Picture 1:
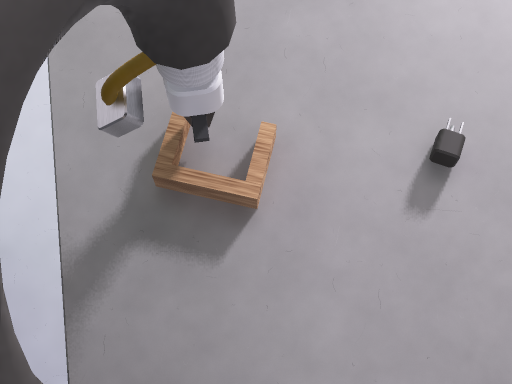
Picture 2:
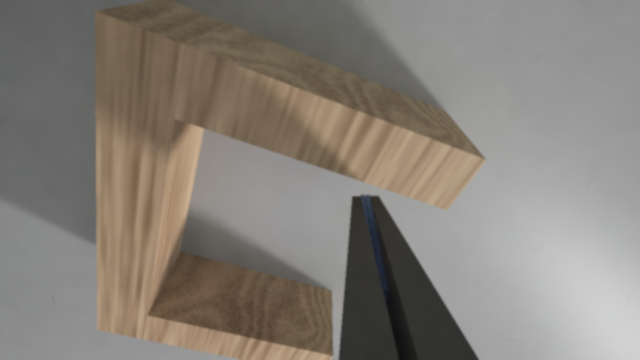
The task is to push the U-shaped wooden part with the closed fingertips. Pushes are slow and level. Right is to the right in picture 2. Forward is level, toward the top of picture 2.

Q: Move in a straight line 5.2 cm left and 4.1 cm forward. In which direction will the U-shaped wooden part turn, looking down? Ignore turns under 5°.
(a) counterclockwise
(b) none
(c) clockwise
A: a

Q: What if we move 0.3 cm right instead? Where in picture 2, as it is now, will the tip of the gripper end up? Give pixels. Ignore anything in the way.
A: [374, 215]
